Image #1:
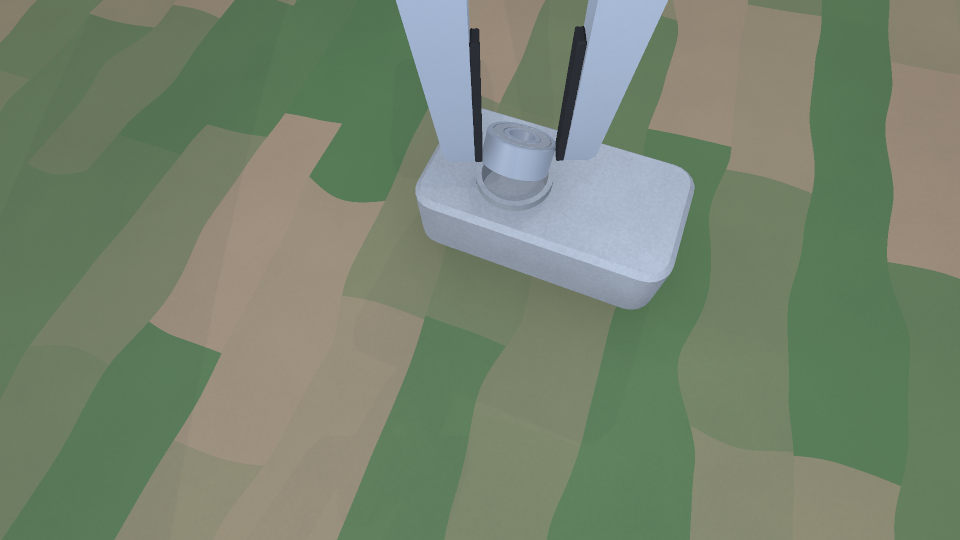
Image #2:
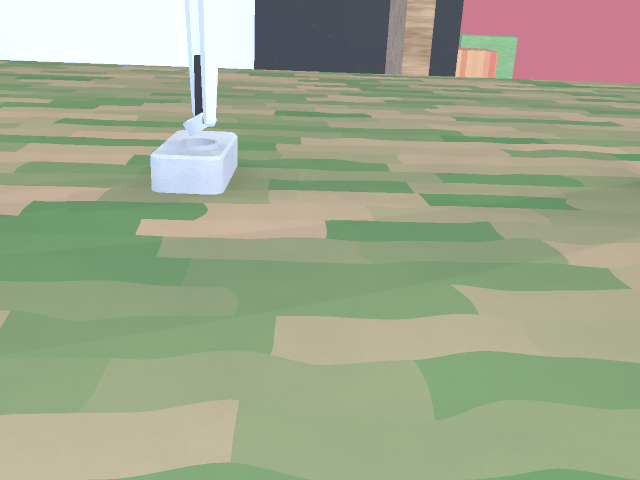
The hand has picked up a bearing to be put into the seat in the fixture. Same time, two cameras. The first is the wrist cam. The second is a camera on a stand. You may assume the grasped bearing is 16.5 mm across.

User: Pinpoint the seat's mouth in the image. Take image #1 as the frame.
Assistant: (514, 173)
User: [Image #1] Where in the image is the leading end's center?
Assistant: (514, 164)
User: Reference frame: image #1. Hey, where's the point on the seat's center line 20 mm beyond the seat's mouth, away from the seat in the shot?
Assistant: (518, 116)
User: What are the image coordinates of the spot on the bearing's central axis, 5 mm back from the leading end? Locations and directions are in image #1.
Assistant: (519, 144)
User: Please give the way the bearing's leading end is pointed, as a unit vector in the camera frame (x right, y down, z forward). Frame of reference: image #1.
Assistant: [-0.21, 0.79, 0.57]
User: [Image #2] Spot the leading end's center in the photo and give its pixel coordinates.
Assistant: (203, 128)
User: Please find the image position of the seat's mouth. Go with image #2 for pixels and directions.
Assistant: (198, 141)
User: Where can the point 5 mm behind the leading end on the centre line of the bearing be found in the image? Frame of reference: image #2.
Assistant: (198, 119)
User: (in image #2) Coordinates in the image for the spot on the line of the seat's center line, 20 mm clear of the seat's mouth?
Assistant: (197, 102)
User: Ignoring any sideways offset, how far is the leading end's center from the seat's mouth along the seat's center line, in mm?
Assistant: 7.0 mm
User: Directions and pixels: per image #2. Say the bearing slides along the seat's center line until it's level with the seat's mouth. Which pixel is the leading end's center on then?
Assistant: (204, 141)
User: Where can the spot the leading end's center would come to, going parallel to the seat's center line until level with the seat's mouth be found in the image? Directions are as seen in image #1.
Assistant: (513, 182)
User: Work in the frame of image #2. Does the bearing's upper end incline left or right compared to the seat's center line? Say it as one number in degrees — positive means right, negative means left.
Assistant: -30
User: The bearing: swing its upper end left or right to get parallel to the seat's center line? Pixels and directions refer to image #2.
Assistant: Right
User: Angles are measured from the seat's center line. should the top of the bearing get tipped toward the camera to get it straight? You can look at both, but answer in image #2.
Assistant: yes
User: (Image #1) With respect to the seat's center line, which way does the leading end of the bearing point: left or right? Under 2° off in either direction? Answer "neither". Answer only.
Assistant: Left
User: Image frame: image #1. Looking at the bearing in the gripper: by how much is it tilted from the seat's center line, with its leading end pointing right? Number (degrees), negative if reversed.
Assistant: -11
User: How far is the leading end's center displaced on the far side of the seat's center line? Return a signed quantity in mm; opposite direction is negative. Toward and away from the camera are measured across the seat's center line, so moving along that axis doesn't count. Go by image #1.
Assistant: -2.8
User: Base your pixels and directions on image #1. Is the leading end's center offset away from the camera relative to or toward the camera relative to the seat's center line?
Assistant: Toward
